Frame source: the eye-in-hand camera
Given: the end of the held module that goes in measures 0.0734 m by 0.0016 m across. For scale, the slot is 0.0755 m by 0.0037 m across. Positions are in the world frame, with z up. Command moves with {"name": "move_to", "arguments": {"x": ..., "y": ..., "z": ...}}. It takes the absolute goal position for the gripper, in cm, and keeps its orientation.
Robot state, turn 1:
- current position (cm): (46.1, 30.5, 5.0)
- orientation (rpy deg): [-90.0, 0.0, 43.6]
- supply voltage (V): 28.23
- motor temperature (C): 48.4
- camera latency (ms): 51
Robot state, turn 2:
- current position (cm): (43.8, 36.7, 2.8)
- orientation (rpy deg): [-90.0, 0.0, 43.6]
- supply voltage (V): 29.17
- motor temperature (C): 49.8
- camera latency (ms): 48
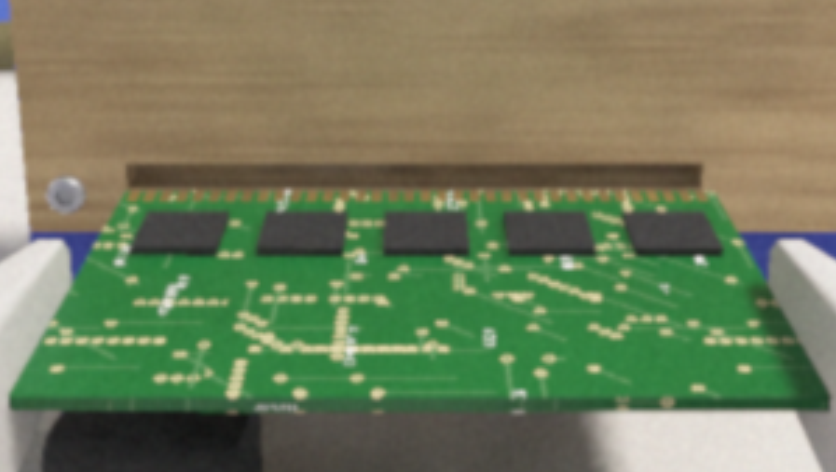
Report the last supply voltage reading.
29.17 V

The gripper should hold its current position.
{"name": "move_to", "arguments": {"x": 43.8, "y": 36.7, "z": 2.8}}
